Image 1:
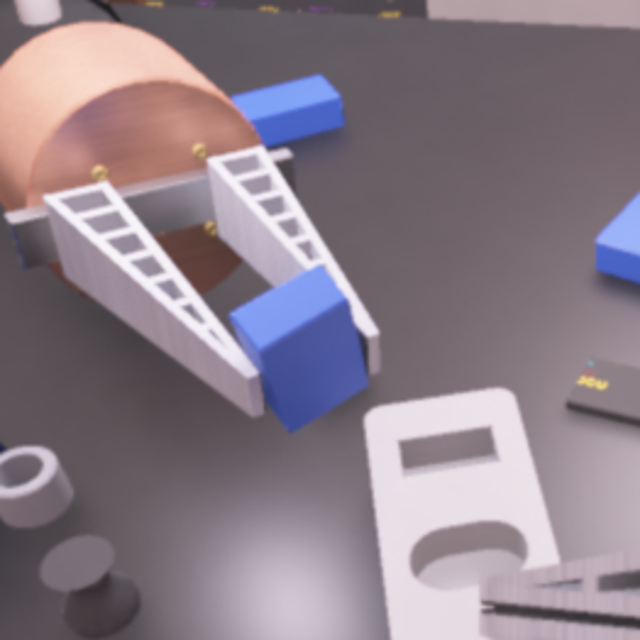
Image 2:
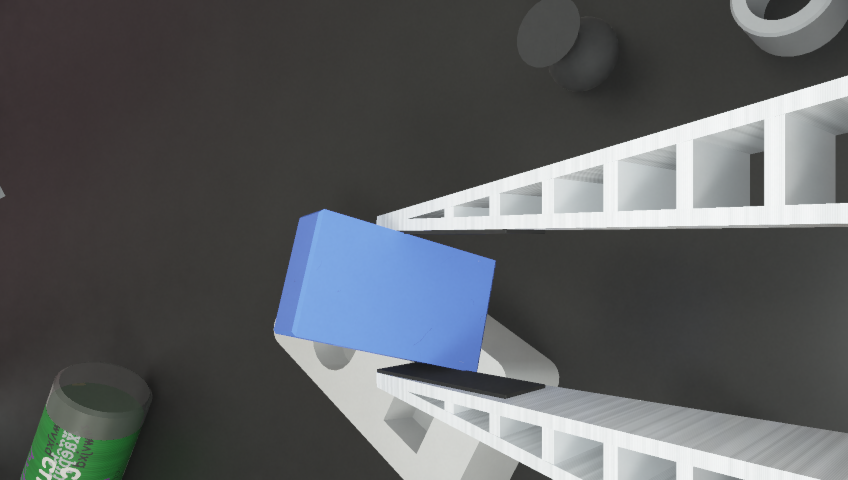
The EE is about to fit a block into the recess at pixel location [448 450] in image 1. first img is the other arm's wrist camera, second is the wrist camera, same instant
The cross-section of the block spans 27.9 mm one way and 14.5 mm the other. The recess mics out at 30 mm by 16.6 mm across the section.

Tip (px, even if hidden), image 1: (317, 393)
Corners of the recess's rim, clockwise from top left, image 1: (397, 440), (491, 425), (500, 461), (402, 477)
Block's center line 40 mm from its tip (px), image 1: (294, 322)
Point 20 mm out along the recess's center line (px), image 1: (441, 401)
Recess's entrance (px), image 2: (418, 395)
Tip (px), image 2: (472, 316)
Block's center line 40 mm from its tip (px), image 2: (327, 279)
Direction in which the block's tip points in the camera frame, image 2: [0.85, 0.26, 0.45]
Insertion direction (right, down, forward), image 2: [0.67, 0.12, 0.73]
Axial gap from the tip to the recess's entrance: 16.4 mm
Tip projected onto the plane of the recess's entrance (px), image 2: (509, 318)
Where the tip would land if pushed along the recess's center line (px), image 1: (327, 433)

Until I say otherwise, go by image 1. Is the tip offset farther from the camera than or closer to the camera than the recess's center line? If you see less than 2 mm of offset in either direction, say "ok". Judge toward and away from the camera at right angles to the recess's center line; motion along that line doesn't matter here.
Farther

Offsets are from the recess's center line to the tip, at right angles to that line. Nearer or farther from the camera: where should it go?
nearer

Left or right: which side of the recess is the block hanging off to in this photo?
left

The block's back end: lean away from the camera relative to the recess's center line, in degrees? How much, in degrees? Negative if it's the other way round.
-21

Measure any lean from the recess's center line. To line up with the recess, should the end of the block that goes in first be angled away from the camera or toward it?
toward

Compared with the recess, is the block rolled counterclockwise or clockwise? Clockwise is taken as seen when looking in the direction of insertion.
Counterclockwise

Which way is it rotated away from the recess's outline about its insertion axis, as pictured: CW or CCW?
CCW
